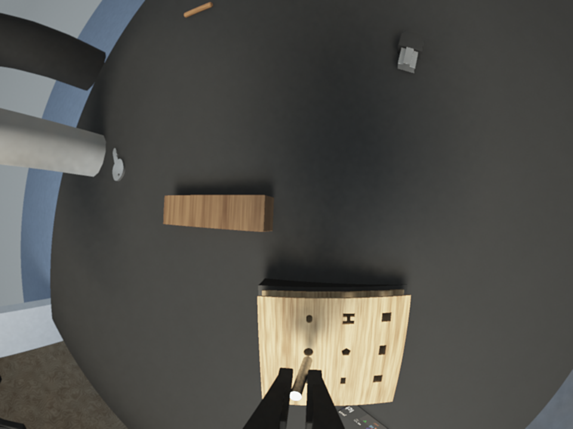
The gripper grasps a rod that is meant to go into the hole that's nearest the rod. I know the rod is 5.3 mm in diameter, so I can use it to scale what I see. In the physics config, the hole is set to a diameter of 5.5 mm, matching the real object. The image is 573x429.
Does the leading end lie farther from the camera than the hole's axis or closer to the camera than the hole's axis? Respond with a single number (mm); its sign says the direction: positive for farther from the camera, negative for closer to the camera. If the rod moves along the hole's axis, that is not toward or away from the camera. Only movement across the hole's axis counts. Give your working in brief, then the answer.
Leading end at [307, 360], hole at [308, 352]
Gap along the axis ≈ 7.9 mm
Pushed straight in, it lands at [308, 353]
Its miss has a component of 0.9 px farther from the camera
Scale that way ≈ 1.43 px/mm
Offset = 0.9 / 1.43 = 0.6 mm
So: 0.6
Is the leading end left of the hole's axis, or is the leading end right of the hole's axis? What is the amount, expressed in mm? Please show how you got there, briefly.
Leading end at [307, 360], hole at [308, 352]
Gap along the axis ≈ 7.9 mm
Pushed straight in, it lands at [308, 353]
Its miss has a component of 0.0 px left
Scale that way ≈ 1.76 px/mm
Offset = 0.0 / 1.76 = 0.0 mm
So: 0.0 mm
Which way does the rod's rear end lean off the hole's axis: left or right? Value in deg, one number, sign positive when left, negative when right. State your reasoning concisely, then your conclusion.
Leading end at [307, 360]
30 mm back along its center line: [296, 393]
If it were straight, that would be at [304, 394]
The difference has a component of 8.1 px left
At about 2.31 px/mm, that's 8.1 / 2.31 = 3.5 mm
Its rear end leans asin(3.5 / 30) = 7° that way, so its leading end points right
So: 7
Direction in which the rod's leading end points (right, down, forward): [0.22, 0.04, 0.97]
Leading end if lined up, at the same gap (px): [307, 359]
